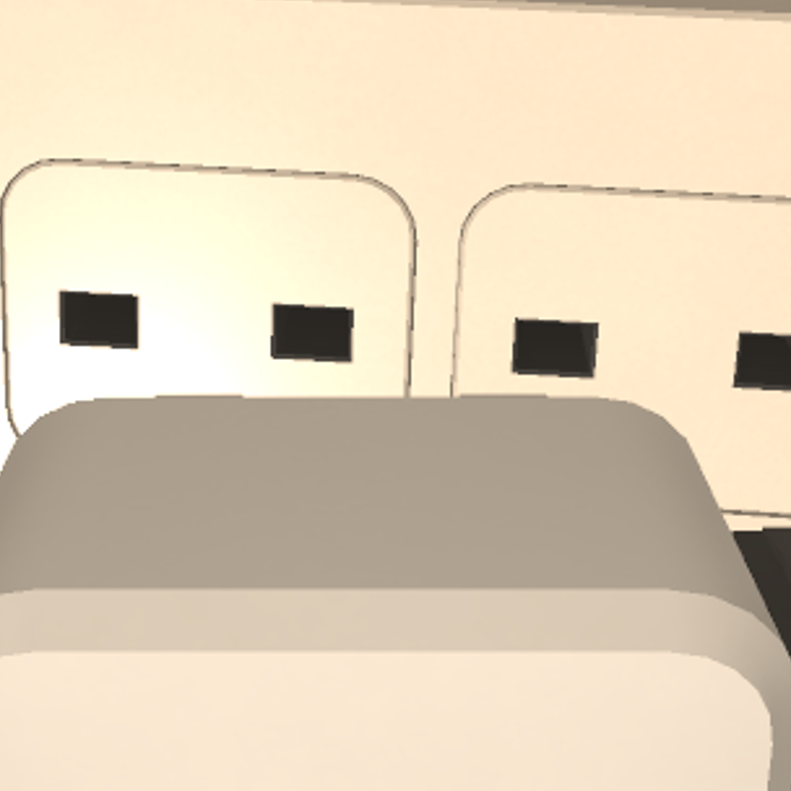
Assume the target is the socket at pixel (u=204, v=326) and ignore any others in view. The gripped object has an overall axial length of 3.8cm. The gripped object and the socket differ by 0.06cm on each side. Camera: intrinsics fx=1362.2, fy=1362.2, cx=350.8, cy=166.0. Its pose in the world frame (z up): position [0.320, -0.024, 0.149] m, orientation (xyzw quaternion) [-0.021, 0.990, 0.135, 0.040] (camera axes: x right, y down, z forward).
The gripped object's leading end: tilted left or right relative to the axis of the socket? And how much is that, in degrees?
5° left
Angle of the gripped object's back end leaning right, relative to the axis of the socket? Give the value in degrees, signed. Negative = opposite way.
+5
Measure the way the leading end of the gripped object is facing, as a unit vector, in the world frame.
[0.09, -0.04, -1.00]
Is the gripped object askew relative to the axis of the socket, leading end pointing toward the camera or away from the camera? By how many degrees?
1° toward
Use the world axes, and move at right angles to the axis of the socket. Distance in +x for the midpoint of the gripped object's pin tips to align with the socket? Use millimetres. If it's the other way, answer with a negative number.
+17.9
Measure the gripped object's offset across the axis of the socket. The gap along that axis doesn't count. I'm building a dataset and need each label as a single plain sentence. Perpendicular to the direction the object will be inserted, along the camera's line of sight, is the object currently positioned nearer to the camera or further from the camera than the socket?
It is positioned nearer to the camera.
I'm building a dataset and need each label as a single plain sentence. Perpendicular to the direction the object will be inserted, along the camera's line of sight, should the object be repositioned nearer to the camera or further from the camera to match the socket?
It should be repositioned further from the camera.
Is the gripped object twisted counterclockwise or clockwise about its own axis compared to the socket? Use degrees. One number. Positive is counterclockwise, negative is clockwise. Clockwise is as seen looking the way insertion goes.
+2
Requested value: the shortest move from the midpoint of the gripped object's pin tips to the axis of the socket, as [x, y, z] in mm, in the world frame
[17.9, 9.1, 0.0]
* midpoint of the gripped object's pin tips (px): [351, 416]
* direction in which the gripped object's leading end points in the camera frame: [0.00, -0.31, 0.95]
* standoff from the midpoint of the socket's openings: 36.9 mm
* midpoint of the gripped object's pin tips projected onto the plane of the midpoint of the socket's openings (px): [382, 252]
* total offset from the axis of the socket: 20.1 mm
